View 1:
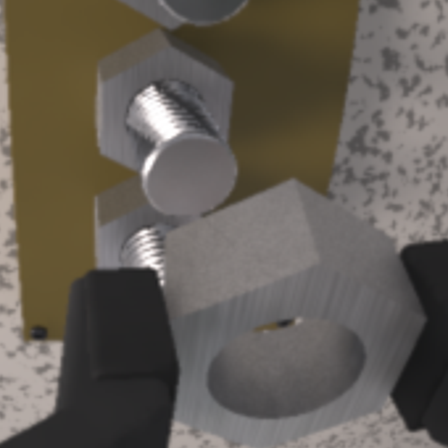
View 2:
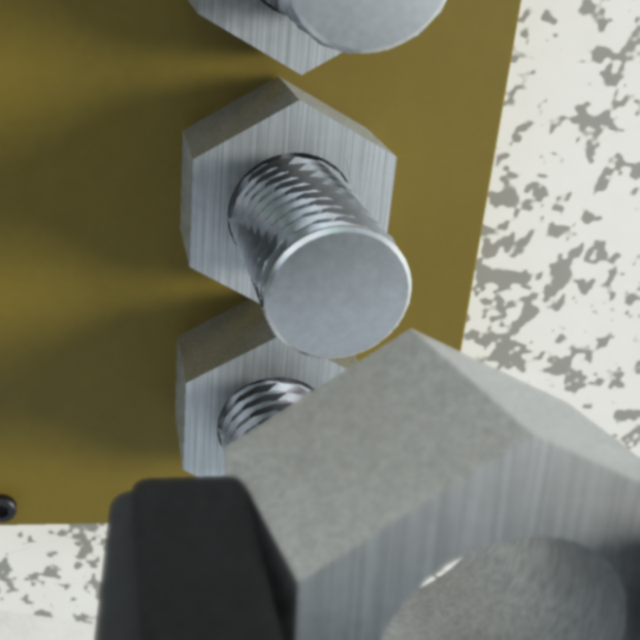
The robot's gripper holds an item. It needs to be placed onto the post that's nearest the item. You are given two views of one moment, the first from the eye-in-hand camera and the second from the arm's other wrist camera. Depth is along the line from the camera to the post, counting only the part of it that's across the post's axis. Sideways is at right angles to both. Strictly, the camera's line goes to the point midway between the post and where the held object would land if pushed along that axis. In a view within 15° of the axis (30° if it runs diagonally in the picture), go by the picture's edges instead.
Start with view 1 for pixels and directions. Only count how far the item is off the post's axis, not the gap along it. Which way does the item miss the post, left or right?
right

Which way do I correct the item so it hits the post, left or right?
left

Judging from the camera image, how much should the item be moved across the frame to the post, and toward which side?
5.3 mm toward the left

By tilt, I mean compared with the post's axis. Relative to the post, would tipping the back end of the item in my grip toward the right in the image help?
Yes

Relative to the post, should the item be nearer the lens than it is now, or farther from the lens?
Farther
